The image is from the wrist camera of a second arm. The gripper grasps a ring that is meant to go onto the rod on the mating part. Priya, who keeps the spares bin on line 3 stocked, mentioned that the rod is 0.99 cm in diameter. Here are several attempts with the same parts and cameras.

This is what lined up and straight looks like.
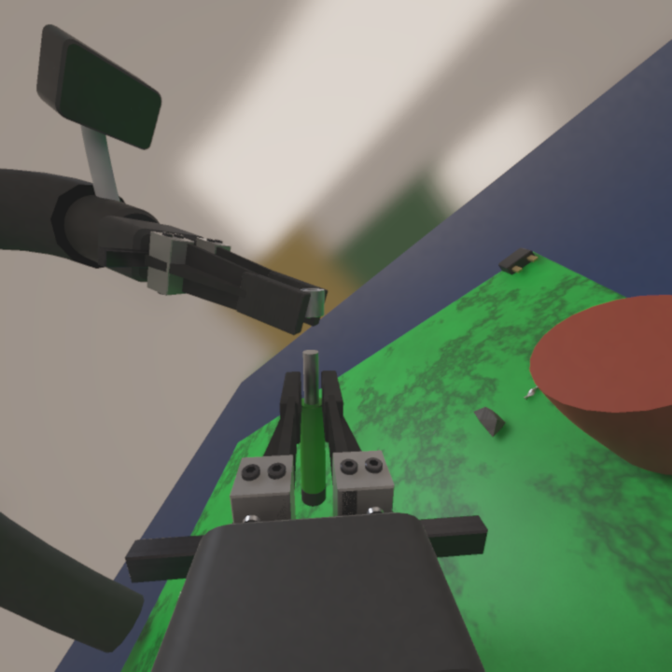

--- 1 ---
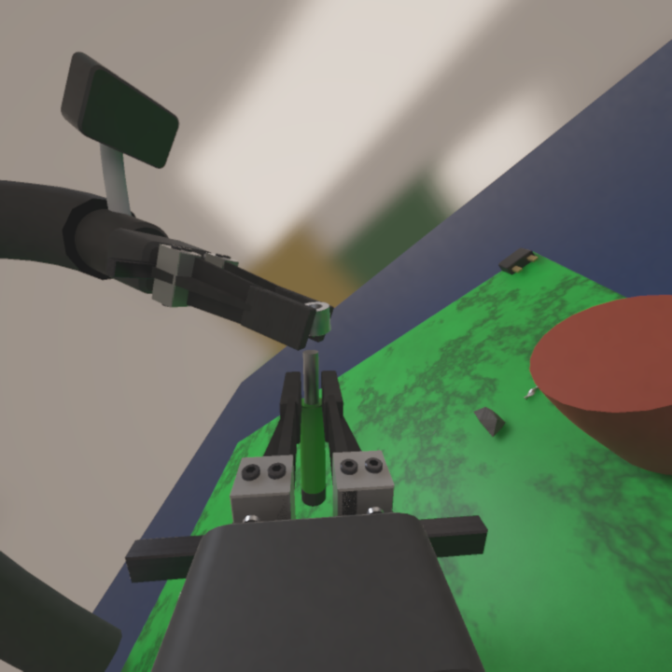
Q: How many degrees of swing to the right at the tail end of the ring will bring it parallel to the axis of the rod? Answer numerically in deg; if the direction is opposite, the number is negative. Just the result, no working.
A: 4.7
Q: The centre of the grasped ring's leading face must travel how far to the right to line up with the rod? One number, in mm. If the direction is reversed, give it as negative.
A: -3.9
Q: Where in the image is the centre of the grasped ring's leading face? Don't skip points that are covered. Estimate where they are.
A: [316, 330]
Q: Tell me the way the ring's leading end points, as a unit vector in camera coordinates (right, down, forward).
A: [0.07, 0.91, 0.42]

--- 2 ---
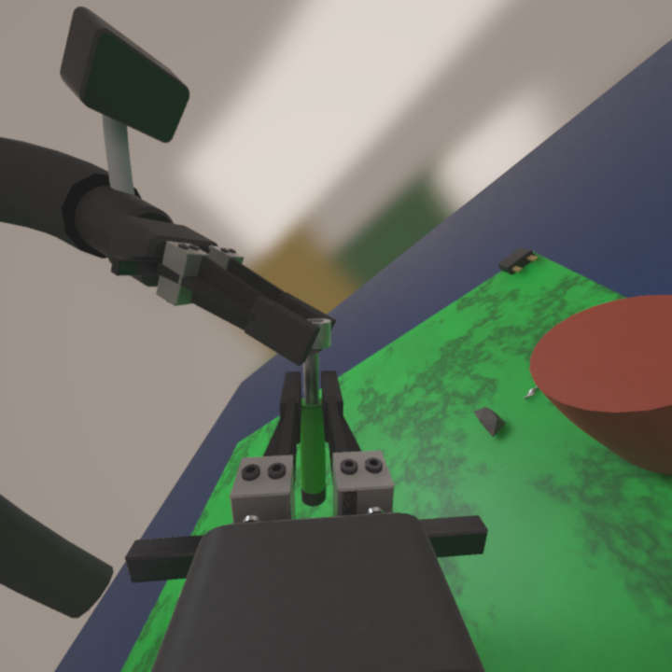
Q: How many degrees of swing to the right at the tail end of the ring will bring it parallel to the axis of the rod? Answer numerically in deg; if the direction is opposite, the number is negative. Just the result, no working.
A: 0.0
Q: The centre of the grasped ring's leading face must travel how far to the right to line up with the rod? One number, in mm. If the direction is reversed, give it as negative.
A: -3.7
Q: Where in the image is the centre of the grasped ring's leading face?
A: [316, 345]
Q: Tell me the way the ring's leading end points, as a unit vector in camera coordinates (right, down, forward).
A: [0.00, 0.97, 0.24]

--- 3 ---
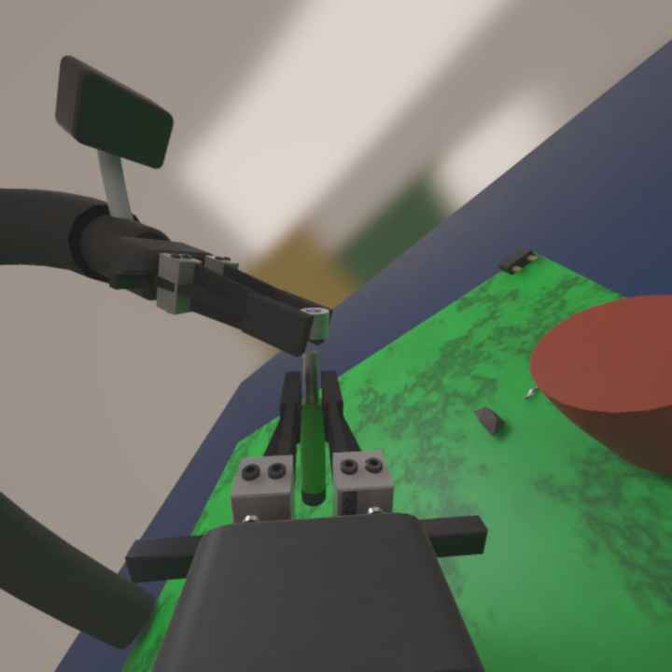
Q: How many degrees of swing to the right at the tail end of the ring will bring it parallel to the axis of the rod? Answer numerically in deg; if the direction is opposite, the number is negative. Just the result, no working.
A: -0.5
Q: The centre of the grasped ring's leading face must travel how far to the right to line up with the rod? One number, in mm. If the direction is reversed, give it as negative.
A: -2.3
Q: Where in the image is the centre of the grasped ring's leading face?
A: [314, 335]
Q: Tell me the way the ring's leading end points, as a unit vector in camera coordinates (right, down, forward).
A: [-0.01, 0.95, 0.30]

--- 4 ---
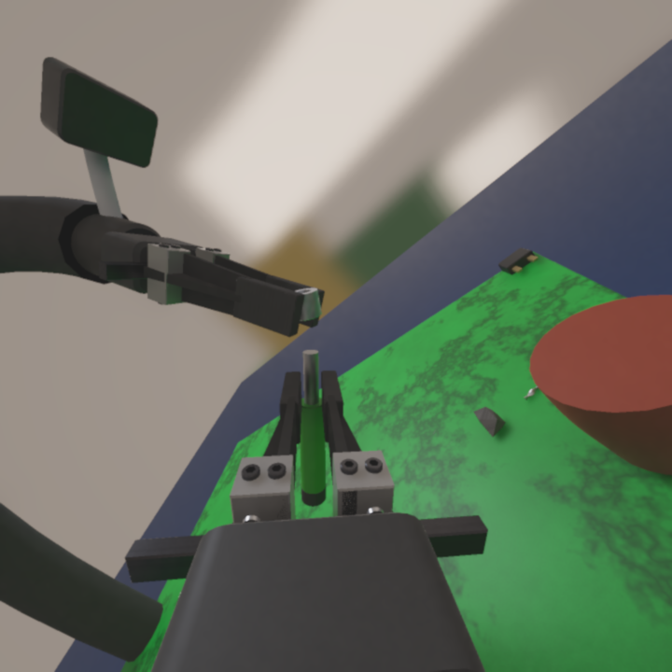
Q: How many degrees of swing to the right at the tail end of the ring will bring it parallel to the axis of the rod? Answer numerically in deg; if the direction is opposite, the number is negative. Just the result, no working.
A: 9.9
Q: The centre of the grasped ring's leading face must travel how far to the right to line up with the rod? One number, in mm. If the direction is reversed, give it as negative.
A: 1.4
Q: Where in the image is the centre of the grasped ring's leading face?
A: [307, 316]
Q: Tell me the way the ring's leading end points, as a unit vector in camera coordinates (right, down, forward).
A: [0.17, 0.92, 0.35]

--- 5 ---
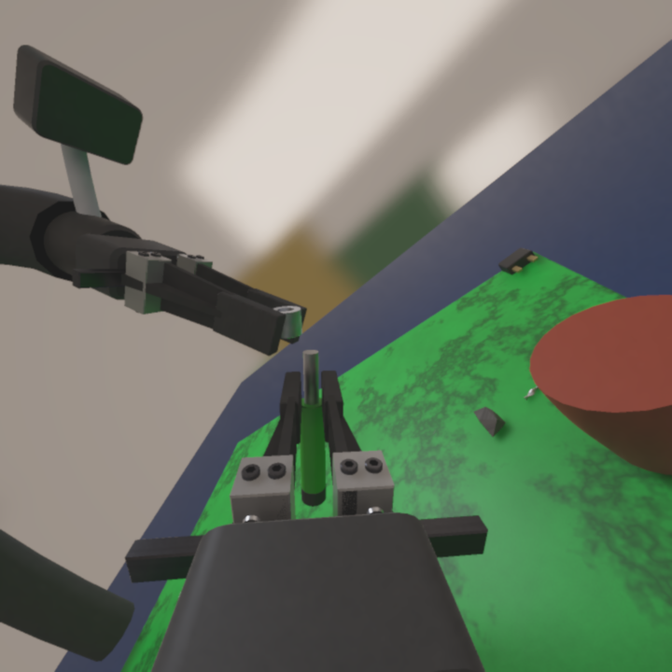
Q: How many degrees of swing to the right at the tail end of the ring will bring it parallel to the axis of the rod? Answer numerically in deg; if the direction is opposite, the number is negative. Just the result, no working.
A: 2.4
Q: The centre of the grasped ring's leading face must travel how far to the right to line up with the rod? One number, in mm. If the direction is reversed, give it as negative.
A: 13.9
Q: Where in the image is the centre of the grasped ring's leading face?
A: [287, 334]
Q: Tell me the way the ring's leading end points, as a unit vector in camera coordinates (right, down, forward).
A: [0.03, 0.94, 0.33]

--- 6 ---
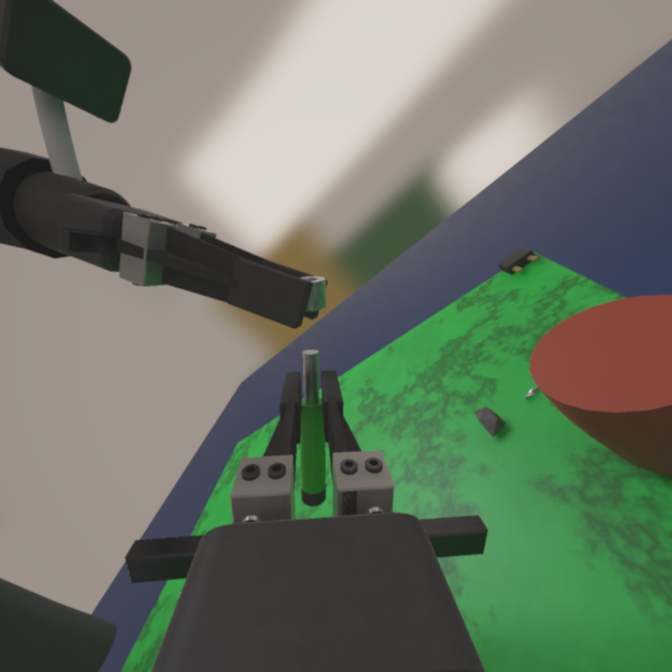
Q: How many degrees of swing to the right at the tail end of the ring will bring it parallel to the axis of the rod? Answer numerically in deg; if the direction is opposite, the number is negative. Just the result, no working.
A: 3.9
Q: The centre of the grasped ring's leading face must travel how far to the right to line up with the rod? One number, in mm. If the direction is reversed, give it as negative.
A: -0.8
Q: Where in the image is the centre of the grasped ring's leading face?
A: [311, 306]
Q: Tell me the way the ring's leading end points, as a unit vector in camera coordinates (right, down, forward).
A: [0.06, 0.92, 0.39]

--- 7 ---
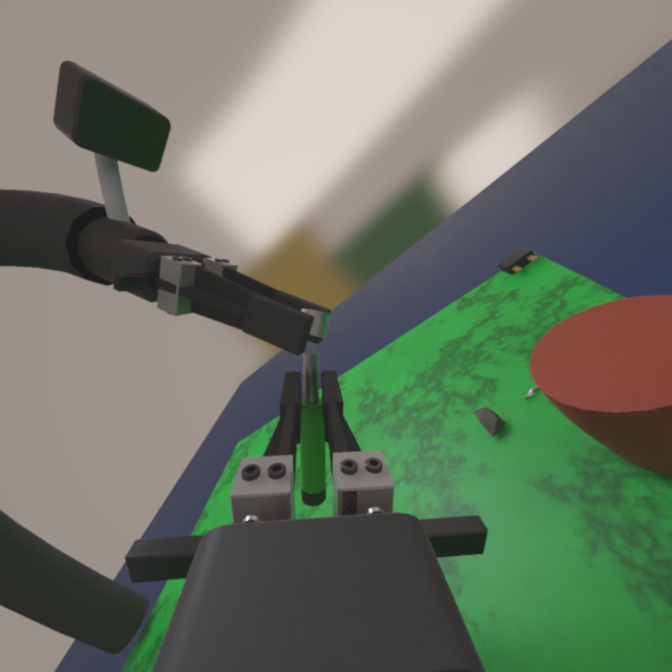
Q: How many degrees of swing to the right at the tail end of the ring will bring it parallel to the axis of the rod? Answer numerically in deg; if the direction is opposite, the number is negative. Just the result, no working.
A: -10.6
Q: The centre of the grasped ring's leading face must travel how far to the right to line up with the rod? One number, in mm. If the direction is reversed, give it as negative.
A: -0.9
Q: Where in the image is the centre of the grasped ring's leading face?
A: [311, 335]
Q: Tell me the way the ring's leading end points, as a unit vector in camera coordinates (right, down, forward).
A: [-0.17, 0.99, 0.03]
